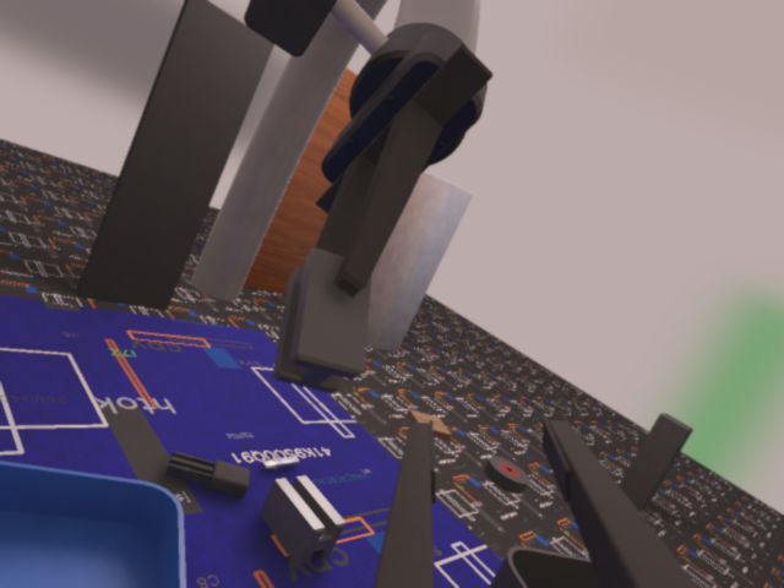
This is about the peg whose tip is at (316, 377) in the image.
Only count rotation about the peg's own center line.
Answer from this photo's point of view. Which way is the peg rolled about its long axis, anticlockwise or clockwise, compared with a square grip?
anticlockwise
